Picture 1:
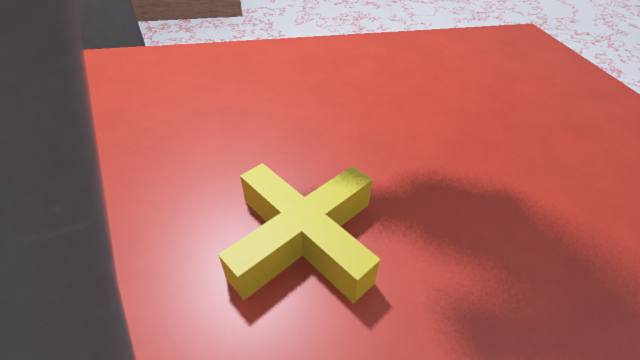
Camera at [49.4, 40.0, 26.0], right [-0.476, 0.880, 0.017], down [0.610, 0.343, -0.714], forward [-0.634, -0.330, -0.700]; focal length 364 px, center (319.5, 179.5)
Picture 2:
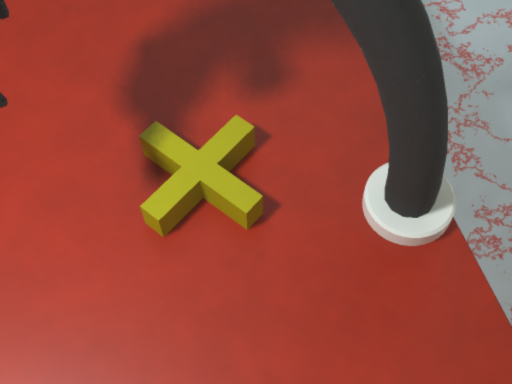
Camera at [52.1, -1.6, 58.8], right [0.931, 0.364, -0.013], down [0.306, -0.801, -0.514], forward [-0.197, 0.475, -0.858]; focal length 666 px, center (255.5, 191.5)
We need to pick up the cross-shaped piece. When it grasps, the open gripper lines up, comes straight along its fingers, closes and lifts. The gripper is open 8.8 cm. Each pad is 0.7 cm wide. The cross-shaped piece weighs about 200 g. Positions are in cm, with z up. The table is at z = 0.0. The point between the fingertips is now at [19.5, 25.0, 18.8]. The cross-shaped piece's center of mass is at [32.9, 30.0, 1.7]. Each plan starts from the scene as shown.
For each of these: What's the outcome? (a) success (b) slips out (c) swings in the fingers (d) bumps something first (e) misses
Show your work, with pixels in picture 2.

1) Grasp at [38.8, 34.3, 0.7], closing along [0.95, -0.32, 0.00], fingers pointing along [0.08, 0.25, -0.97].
Open fingertips: [237, 141] and [302, 186]
Their height above the table: 0.7 cm
Way in: a finger hits the cross-shaped piece at [228, 132].
Answer: d

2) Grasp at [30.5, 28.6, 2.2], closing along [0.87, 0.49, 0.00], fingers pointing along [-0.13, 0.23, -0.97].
Open fingertips: [129, 180] and [216, 169]
Their height above the table: 2.2 cm
Way in: a finger hits the cross-shaped piece at [218, 168].
Answer: d

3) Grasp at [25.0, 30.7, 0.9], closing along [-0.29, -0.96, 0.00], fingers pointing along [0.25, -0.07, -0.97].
Open fingertips: [106, 178] and [163, 123]
Their height above the table: 0.9 cm
Way in: clear.
Between the pads: nothing. They close 0.3 cm to the side of it.
Answer: e

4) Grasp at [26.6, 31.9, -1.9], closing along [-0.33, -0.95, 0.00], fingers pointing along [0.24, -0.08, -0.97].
Open fingertips: [128, 187] and [185, 135]
Their height above the table: -1.9 cm
Way in: a finger hits the table at [179, 120].
Answer: d

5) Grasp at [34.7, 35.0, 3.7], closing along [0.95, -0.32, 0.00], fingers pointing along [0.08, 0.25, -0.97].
Open fingertips: [202, 108] and [267, 152]
Their height above the table: 3.7 cm
Way in: clear.
Between the pads: nothing. They close 0.2 cm short of it.
Answer: e
